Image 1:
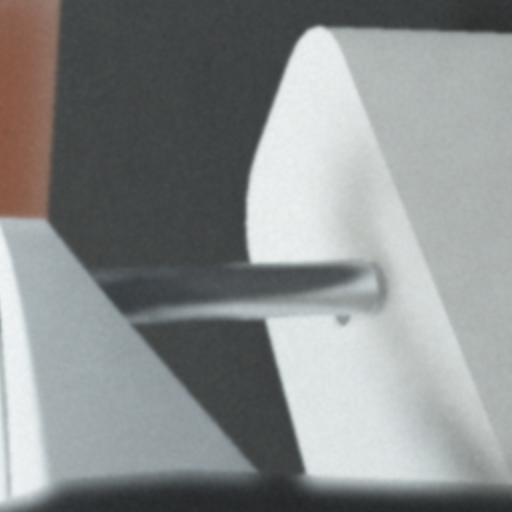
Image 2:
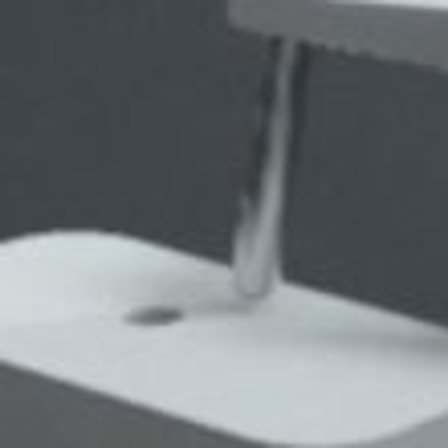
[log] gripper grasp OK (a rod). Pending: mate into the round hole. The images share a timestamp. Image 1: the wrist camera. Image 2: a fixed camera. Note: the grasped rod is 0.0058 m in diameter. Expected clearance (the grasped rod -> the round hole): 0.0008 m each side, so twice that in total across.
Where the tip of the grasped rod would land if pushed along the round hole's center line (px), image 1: (386, 286)
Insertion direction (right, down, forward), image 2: [0.02, 0.99, 0.12]
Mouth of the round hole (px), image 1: (340, 293)
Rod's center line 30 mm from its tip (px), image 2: (288, 53)
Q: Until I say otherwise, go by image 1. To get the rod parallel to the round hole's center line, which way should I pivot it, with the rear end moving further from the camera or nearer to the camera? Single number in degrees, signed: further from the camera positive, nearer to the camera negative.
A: +9
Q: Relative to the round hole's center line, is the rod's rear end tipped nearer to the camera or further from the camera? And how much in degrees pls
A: Nearer, 9°
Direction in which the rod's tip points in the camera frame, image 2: [-0.14, 0.97, 0.18]
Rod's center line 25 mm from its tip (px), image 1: (138, 296)
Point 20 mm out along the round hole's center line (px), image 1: (163, 285)
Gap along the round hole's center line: 1.8 mm
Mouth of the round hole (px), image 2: (152, 315)
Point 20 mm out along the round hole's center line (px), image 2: (148, 151)
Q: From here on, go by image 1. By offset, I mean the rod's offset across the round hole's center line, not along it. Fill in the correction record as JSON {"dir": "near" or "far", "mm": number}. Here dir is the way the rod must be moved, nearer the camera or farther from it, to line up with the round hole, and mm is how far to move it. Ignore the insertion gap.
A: {"dir": "far", "mm": 12.2}
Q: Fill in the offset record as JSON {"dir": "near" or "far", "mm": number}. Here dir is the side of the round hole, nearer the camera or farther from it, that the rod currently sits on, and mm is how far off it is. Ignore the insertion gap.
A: {"dir": "near", "mm": 12.2}
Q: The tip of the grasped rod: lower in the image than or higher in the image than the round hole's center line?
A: Higher
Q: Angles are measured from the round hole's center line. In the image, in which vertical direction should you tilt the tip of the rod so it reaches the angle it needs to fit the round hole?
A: Down
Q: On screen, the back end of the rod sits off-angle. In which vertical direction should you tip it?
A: Up
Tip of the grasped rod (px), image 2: (254, 292)
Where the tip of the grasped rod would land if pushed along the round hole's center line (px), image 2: (254, 306)
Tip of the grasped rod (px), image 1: (369, 285)
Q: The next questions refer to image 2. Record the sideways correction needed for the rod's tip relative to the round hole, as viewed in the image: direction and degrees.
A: Right, 9°
